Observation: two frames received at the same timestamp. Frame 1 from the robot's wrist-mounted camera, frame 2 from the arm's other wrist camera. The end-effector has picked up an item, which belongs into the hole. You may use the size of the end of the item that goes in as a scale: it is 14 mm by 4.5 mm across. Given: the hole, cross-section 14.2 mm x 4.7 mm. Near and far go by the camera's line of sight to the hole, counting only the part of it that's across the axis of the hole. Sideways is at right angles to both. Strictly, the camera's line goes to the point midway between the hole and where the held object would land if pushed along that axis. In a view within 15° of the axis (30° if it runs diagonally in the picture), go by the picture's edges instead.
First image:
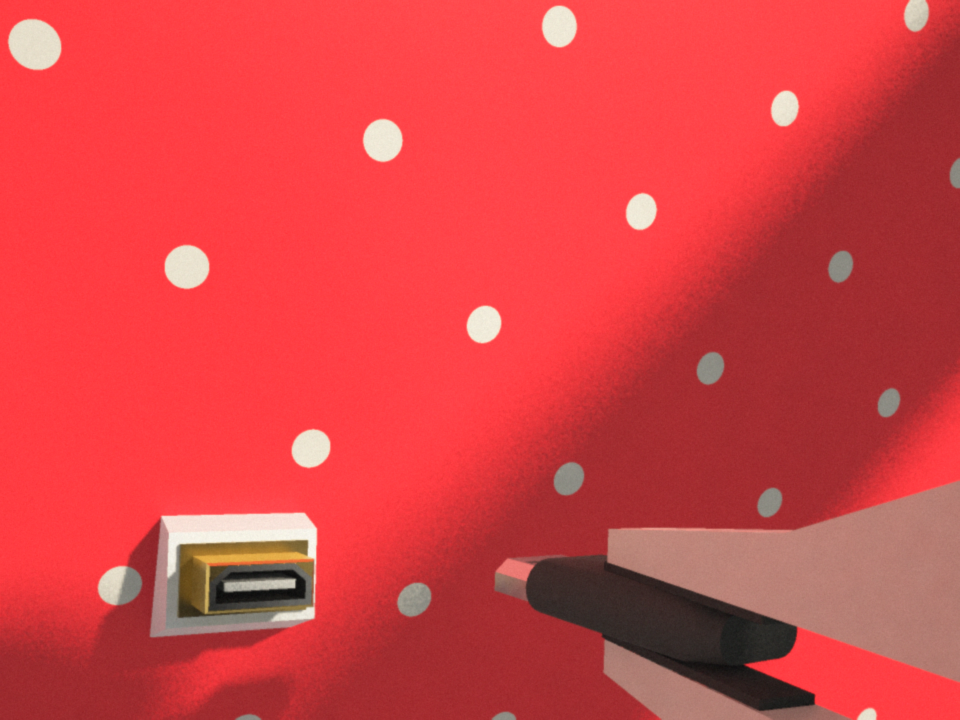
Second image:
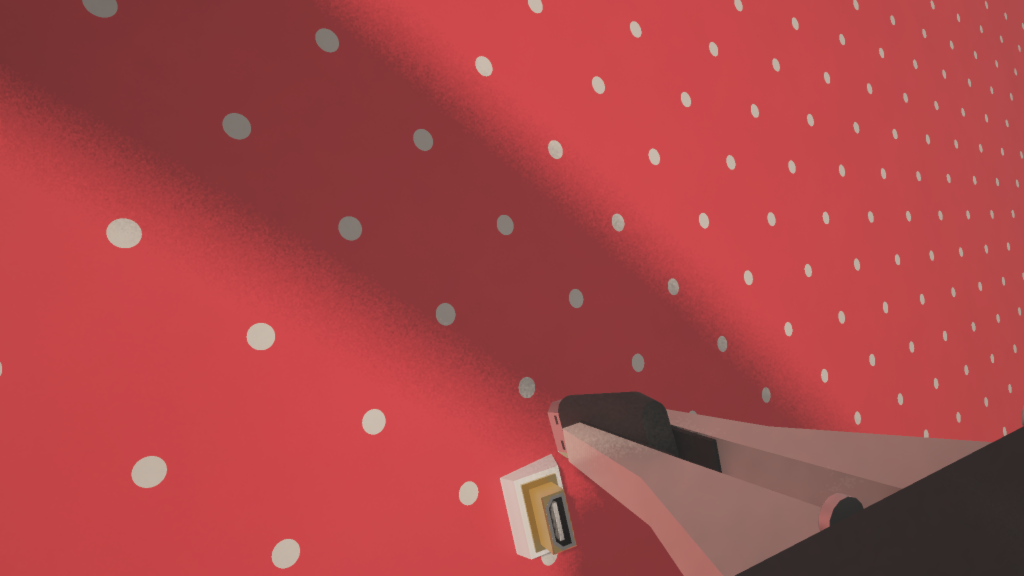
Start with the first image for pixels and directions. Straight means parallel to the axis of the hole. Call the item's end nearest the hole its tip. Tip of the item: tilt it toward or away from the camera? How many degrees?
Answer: Away, 7°
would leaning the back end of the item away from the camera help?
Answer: no
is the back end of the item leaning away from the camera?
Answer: yes
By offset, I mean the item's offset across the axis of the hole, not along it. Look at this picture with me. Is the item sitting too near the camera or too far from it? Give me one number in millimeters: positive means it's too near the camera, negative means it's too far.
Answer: -30 mm
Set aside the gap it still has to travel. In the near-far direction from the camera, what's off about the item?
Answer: It's too far from the camera.
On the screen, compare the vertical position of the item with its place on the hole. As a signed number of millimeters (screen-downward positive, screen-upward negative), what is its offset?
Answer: -15 mm
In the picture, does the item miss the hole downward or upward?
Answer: It misses upward in the picture.
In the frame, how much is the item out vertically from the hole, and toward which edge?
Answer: 15 mm, toward the top edge
